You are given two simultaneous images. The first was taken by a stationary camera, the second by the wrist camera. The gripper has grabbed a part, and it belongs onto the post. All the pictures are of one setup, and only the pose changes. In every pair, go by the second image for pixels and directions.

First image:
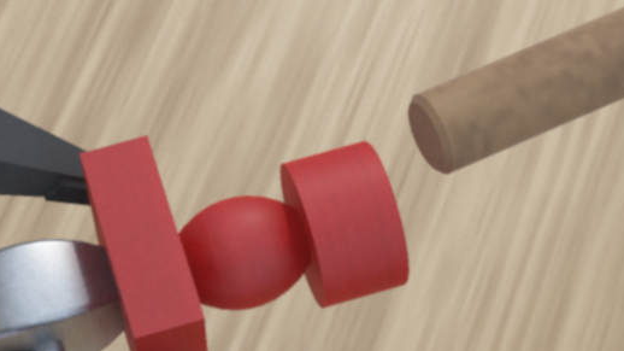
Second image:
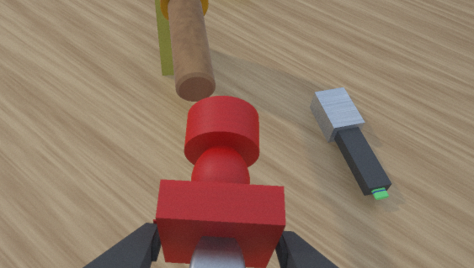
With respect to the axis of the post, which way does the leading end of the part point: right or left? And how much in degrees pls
9.8° right
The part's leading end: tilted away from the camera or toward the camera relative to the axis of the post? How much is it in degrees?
2.3° toward
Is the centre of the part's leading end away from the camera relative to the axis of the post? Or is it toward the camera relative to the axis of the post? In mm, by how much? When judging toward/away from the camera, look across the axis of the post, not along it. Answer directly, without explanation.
4.3 mm away
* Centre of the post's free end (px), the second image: (195, 89)
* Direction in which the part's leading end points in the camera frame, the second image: [0.06, -0.85, 0.52]

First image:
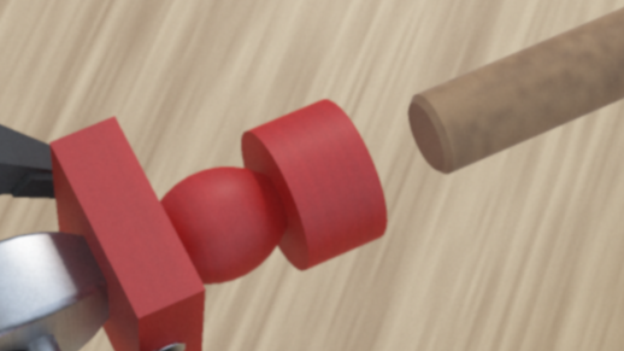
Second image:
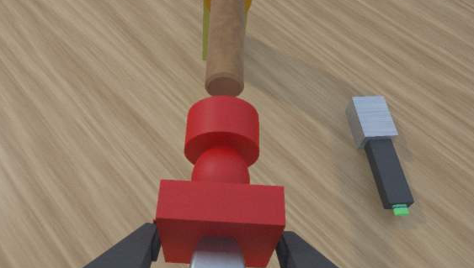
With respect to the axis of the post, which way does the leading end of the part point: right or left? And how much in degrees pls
0.0°
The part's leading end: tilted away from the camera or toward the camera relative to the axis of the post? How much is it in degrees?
0.0°
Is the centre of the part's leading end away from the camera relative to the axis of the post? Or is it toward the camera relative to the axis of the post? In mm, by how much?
0.0 mm
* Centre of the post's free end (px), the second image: (224, 88)
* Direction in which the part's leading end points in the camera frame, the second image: [0.06, -0.85, 0.52]

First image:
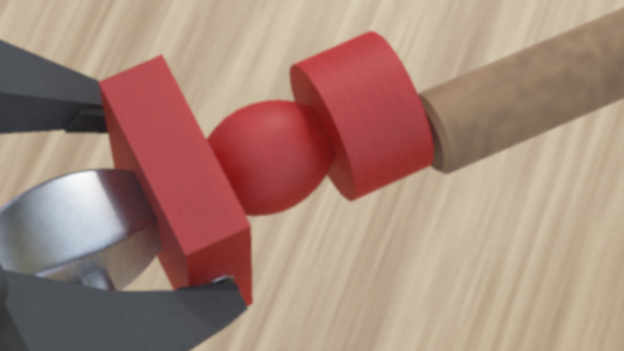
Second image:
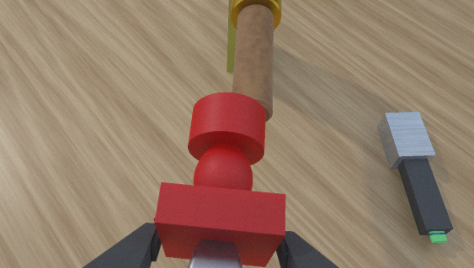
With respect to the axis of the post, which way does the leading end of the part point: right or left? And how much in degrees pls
0.7° right
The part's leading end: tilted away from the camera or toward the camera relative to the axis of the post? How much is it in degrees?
4.3° toward
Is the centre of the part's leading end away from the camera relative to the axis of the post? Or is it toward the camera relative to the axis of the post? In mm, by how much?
1.5 mm toward
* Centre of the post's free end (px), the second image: (251, 115)
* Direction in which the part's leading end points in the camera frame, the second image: [0.10, -0.89, 0.45]

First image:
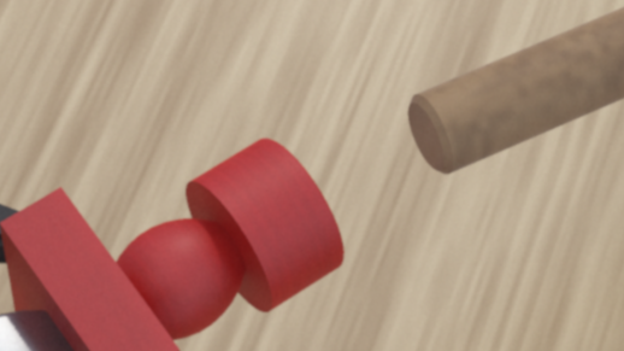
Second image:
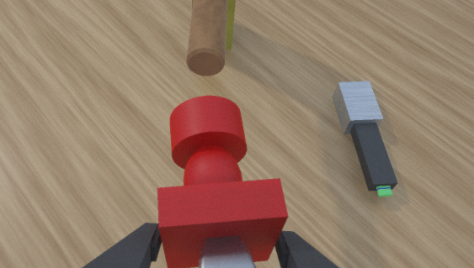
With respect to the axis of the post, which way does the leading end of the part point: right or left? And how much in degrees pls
8.8° left
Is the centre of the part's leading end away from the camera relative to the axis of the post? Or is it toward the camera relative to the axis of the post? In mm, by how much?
1.7 mm away
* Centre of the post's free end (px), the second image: (205, 64)
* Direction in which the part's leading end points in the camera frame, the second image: [-0.09, -0.85, 0.52]

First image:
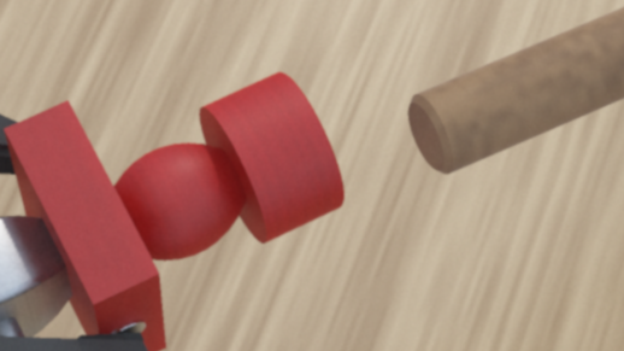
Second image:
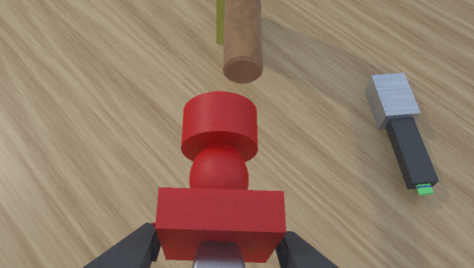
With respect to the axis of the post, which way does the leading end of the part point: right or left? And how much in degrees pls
0.8° left
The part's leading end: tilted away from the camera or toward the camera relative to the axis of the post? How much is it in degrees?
3.4° toward
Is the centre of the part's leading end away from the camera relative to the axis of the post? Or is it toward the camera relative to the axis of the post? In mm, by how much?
0.0 mm
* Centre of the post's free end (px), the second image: (243, 72)
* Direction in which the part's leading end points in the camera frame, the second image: [0.03, -0.90, 0.44]
